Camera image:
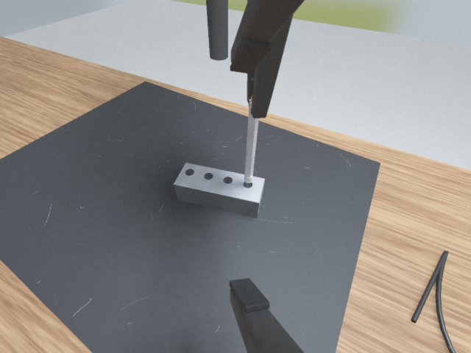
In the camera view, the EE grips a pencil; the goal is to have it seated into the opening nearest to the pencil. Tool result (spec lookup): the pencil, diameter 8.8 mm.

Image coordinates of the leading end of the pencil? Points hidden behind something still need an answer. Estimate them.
x=248, y=180
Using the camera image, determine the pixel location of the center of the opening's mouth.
x=247, y=184
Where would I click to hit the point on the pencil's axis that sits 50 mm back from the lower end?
x=251, y=145
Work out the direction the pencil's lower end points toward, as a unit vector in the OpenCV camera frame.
[-0.01, 0.65, 0.76]
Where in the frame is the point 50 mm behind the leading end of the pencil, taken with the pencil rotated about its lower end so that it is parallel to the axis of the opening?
x=251, y=145
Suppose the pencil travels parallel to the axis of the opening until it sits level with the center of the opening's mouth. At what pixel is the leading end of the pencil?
x=247, y=184
